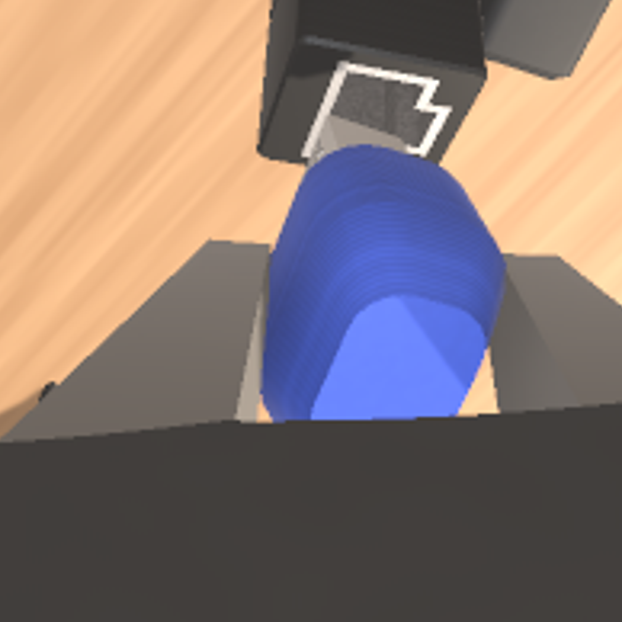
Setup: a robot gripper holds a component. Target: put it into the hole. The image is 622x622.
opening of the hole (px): [367, 119]
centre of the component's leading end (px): [338, 187]
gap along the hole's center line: 7.9 mm
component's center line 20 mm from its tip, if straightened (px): [332, 405]
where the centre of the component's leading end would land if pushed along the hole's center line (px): [341, 114]
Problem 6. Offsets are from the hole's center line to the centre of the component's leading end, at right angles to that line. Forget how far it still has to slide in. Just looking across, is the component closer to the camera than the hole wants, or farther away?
closer
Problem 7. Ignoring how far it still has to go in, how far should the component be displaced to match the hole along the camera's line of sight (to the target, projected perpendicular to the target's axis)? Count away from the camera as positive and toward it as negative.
+0.8 mm
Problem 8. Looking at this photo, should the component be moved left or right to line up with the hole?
It should be moved right.
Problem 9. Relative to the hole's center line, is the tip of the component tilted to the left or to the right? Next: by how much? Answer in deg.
7° left
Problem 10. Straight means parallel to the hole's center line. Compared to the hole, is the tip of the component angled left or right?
Left.
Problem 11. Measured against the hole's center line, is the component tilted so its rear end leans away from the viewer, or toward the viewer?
toward
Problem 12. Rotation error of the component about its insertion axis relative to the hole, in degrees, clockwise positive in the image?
+7
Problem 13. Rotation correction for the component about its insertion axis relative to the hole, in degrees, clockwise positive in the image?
-7
